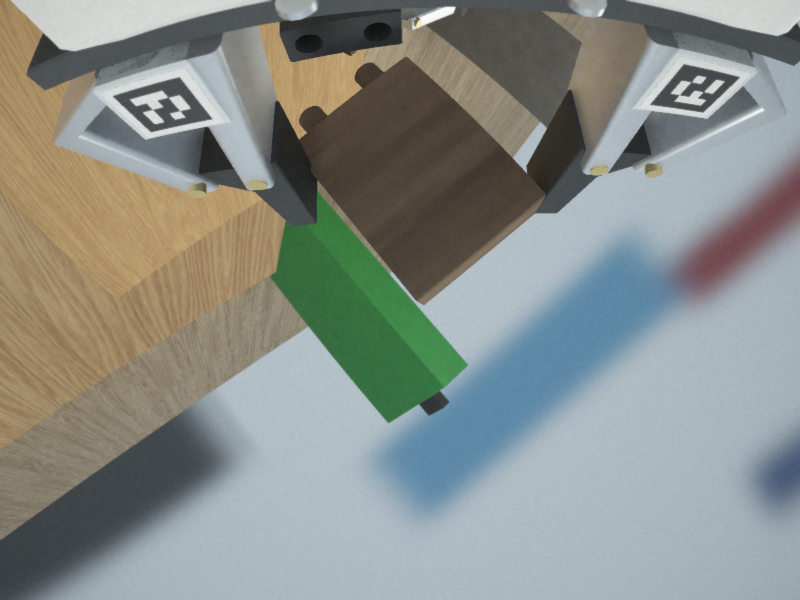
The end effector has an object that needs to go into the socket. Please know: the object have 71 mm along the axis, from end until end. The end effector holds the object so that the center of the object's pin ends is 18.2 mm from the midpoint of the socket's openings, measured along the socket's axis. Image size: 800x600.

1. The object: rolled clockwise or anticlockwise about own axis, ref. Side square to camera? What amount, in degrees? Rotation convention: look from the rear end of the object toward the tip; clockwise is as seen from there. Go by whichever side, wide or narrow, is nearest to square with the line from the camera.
8° clockwise
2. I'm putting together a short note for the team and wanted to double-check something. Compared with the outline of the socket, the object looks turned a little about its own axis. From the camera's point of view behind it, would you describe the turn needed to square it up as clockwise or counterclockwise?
Clockwise
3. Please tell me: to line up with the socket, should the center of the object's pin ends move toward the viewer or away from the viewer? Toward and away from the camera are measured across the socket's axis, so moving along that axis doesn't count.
Toward
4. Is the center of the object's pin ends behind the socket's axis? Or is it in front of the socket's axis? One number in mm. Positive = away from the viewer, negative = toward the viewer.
7.7
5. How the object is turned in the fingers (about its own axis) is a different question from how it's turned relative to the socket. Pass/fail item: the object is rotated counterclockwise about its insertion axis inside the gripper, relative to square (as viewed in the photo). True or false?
True
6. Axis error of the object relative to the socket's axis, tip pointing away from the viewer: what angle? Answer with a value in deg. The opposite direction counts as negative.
4
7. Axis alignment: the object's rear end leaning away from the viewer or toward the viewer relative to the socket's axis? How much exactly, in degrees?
4° toward
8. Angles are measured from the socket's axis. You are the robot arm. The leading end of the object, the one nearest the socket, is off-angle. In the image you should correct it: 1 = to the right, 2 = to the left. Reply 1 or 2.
1
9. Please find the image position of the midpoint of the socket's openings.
x=343, y=37
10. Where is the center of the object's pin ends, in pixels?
x=336, y=92
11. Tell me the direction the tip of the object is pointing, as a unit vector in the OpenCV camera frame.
[-0.62, -0.77, 0.15]
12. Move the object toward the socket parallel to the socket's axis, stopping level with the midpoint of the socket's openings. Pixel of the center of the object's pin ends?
x=332, y=53
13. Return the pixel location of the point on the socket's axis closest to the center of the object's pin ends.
x=347, y=77
